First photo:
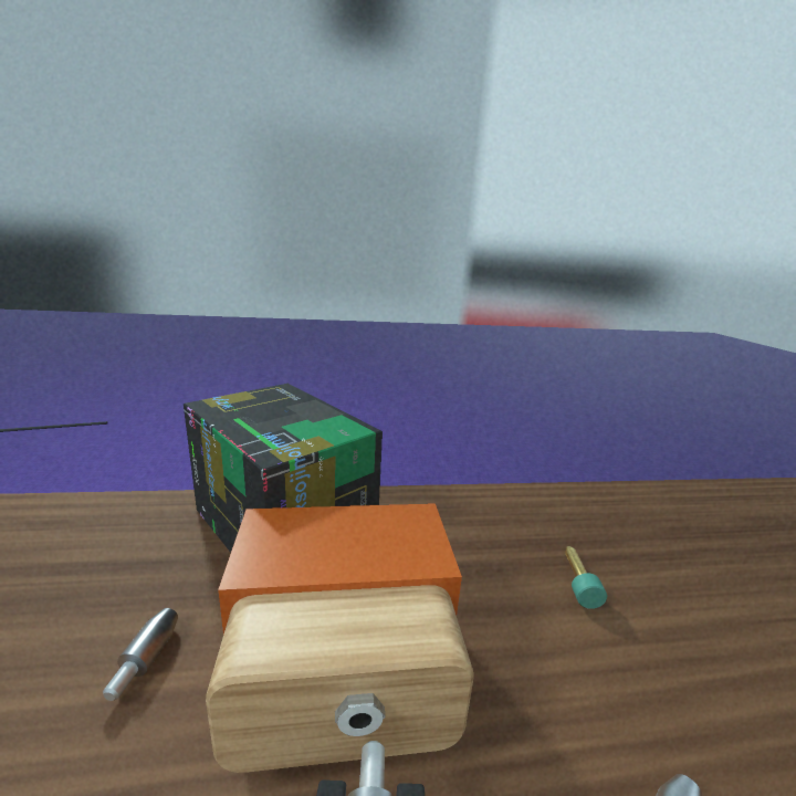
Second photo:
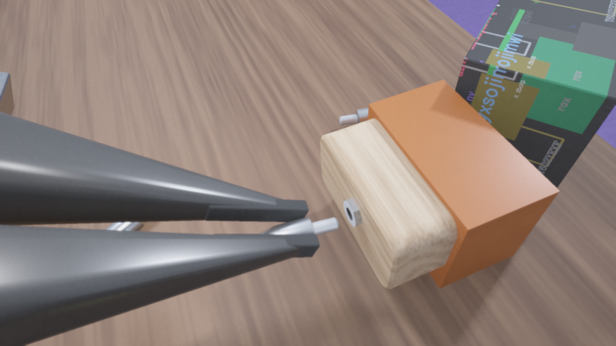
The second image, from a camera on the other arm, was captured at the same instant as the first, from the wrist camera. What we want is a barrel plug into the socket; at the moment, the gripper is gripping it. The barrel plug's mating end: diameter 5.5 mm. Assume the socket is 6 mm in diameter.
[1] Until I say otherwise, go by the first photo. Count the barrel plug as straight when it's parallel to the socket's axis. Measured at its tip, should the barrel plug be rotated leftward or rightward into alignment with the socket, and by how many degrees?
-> Leftward, 8°
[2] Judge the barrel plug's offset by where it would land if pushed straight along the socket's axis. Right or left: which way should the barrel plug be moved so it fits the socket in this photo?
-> left
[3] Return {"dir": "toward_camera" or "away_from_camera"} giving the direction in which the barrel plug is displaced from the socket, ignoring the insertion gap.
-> {"dir": "toward_camera"}
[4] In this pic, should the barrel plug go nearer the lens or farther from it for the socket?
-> Farther
